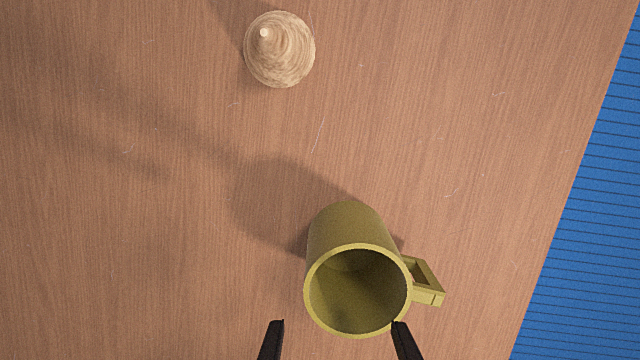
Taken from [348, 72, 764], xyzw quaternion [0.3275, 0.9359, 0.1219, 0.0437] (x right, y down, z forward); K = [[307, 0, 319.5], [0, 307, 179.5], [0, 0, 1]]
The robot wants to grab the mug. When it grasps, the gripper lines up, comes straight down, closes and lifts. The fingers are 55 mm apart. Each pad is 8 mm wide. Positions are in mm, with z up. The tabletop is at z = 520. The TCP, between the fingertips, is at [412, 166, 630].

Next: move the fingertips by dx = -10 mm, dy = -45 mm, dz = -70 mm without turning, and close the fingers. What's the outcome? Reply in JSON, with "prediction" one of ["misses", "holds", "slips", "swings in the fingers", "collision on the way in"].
{"prediction": "misses"}

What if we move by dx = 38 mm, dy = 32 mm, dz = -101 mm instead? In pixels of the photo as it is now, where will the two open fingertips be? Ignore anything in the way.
[287, 289] and [350, 290]

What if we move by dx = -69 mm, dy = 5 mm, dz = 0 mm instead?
[400, 257] and [514, 258]

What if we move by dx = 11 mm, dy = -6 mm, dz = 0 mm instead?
[260, 328] and [366, 329]

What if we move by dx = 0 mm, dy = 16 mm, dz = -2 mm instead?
[304, 342] and [407, 343]

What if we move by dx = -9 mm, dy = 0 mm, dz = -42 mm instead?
[302, 271] and [387, 272]

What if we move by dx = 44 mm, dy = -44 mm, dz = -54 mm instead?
[203, 259] and [283, 260]

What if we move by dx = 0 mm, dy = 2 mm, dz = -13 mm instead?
[288, 310] and [386, 311]
